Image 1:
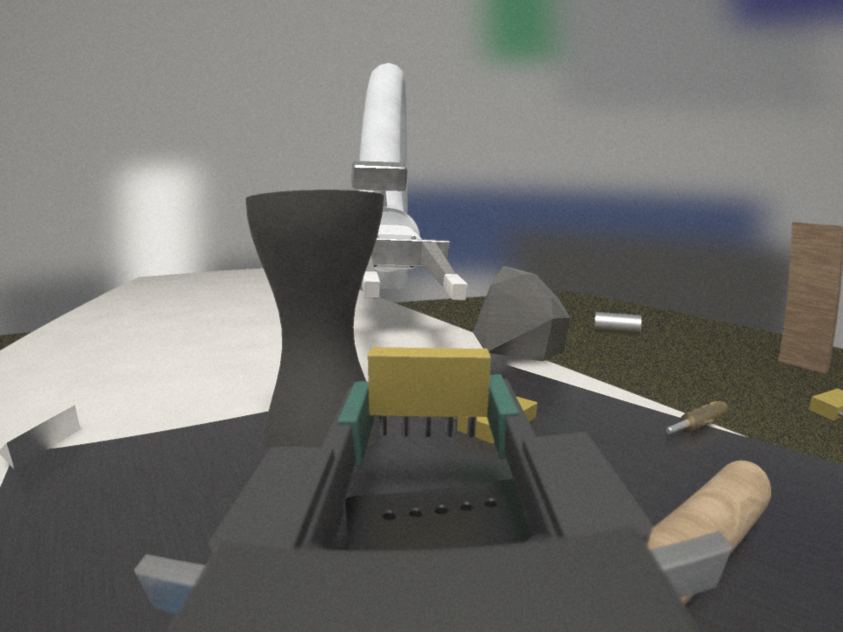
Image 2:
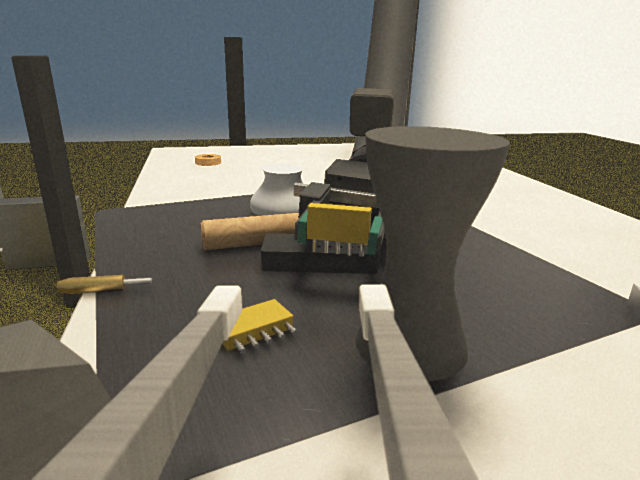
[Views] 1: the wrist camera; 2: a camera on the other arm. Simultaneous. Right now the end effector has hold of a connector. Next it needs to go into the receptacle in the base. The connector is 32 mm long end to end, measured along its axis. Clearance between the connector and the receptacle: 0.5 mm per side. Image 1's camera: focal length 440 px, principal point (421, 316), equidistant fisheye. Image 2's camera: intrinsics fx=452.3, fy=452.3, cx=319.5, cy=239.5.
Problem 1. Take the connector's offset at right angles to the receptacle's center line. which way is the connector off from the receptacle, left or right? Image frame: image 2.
left
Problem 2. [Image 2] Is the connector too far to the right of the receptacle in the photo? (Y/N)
N
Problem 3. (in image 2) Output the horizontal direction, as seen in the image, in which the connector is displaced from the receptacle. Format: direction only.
left
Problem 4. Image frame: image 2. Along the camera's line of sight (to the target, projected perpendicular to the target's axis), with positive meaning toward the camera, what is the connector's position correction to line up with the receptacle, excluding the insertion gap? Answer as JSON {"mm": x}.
{"mm": -34.0}
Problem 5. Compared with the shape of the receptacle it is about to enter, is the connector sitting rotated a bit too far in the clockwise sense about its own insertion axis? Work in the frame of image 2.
Yes
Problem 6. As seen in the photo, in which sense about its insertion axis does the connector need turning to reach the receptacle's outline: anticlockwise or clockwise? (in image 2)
anticlockwise
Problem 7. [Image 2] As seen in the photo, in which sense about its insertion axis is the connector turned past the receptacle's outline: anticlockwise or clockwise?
clockwise
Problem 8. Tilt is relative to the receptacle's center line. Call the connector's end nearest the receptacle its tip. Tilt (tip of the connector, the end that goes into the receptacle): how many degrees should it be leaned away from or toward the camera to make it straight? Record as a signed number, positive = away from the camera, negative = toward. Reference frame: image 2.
3°
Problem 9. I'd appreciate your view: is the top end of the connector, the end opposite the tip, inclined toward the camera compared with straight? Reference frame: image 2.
No
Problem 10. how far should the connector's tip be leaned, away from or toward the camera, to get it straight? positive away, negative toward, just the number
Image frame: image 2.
+3°
